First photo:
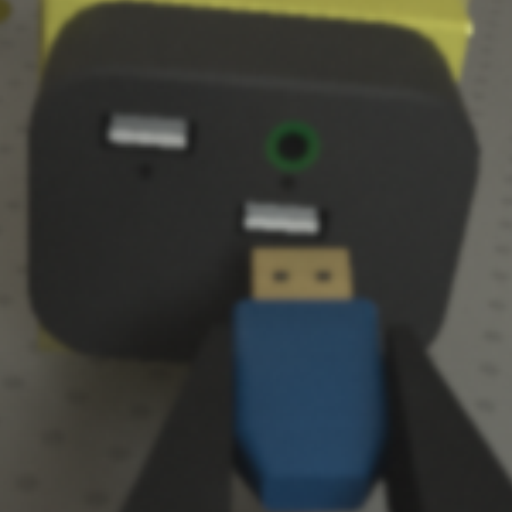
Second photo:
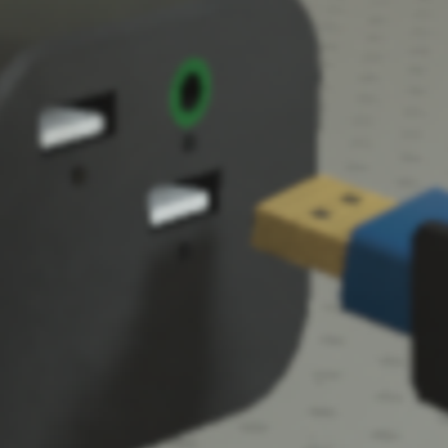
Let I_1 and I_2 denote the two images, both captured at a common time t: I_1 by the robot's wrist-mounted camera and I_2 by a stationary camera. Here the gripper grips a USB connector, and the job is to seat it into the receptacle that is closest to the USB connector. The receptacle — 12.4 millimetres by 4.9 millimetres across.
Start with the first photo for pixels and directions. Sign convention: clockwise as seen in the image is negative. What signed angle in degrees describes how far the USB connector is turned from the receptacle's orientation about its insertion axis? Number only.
6

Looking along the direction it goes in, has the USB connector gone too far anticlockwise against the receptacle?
Yes

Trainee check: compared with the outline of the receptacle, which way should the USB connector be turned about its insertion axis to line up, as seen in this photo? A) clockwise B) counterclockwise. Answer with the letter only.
A

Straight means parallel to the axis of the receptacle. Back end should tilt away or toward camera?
toward

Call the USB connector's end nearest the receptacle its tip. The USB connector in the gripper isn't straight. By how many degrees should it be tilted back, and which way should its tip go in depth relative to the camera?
8°, tip away from the camera

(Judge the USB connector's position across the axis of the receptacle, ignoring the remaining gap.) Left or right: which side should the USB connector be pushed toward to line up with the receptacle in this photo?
left
